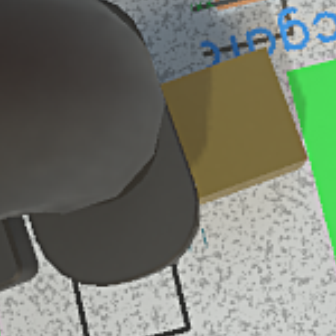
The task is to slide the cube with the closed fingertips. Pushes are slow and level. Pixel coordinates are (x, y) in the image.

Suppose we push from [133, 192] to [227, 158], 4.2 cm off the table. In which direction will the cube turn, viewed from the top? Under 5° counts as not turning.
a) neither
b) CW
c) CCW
c
